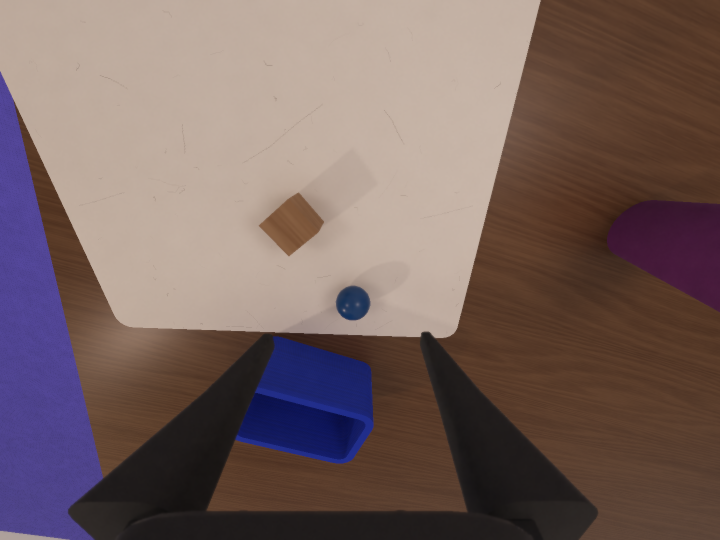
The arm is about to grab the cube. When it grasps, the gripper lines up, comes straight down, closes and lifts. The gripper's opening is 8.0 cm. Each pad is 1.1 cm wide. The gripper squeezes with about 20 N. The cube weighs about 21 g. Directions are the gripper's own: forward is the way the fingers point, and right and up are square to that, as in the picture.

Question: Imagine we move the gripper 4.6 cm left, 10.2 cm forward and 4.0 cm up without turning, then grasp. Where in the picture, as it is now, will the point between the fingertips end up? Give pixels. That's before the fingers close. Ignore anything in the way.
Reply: (297, 222)

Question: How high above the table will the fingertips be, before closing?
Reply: 1.1 cm

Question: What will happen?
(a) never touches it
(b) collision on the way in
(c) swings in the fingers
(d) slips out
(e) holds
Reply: e
